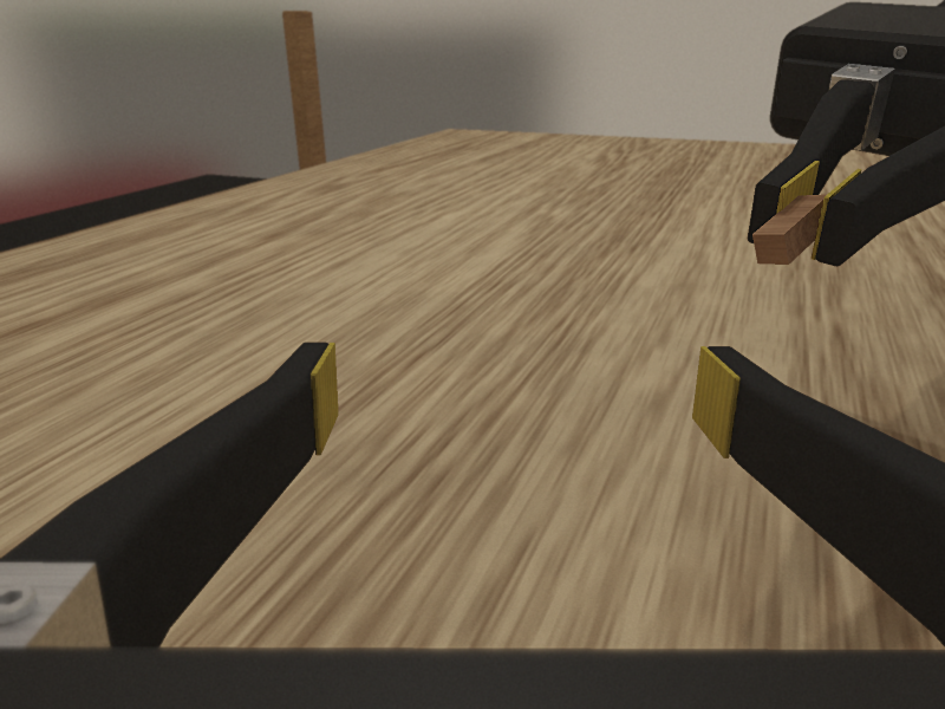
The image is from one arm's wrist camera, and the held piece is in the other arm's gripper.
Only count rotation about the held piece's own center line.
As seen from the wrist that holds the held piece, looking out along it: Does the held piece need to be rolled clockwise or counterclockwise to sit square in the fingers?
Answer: counterclockwise
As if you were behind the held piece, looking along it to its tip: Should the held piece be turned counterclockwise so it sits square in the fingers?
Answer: yes
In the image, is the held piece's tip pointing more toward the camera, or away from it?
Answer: toward
